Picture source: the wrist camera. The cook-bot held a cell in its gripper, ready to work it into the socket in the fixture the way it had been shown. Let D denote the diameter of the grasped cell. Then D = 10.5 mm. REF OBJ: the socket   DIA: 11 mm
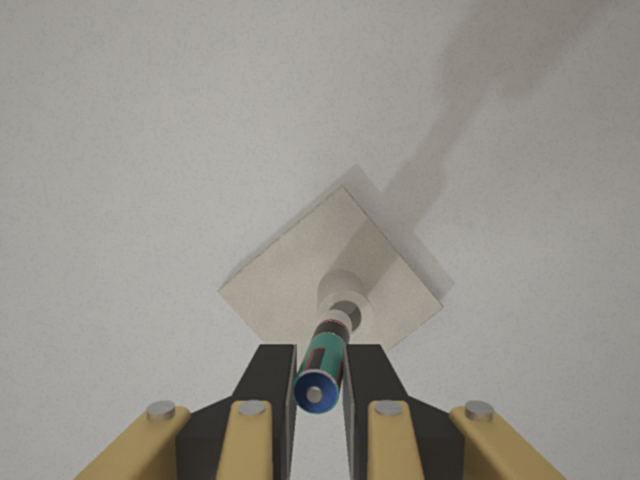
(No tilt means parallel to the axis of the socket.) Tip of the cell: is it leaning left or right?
Right.

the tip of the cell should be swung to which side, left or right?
left

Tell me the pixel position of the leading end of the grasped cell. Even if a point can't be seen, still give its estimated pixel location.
(335, 325)

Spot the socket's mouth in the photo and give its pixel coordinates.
(345, 317)

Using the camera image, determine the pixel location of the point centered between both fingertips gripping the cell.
(320, 373)

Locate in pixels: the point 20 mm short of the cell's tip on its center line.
(327, 350)

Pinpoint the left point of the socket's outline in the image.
(328, 320)

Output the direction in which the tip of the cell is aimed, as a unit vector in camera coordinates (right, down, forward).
[0.13, -0.15, 0.98]

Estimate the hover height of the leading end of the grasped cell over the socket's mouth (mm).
5.9

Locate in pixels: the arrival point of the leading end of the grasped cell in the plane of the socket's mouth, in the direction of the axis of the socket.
(334, 319)
